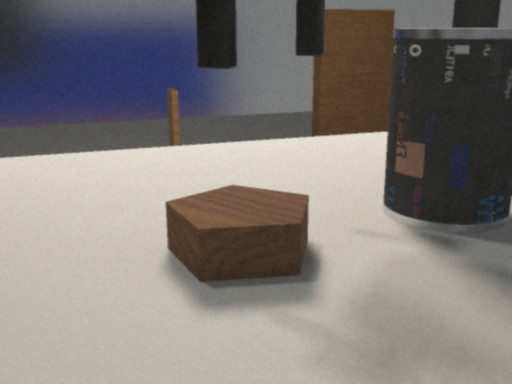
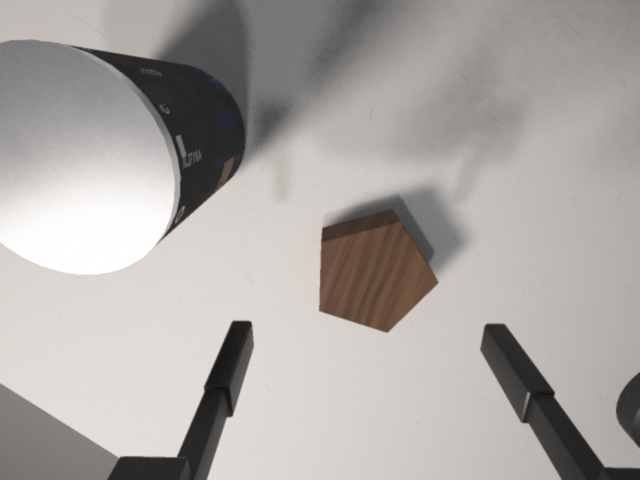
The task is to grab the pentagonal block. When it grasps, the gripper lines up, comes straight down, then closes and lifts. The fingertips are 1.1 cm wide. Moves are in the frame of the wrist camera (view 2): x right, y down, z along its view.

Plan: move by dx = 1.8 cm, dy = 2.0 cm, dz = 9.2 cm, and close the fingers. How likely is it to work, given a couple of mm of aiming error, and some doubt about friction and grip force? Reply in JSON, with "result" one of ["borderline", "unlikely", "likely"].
{"result": "unlikely"}

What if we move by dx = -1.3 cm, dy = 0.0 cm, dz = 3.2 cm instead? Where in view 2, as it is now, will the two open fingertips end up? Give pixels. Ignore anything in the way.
(239, 318) and (428, 320)

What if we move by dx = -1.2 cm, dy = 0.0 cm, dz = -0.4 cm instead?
(221, 337) and (456, 340)

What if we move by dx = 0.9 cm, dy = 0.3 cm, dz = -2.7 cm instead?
(265, 361) and (542, 365)

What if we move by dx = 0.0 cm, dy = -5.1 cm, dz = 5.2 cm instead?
(269, 220) and (441, 221)
